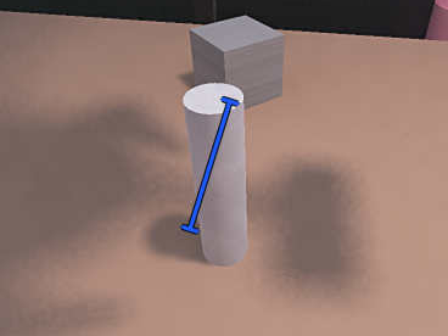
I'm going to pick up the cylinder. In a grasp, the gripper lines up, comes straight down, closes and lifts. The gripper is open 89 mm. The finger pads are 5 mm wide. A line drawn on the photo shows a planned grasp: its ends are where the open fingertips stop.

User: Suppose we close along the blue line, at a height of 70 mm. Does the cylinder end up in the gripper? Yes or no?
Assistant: Yes
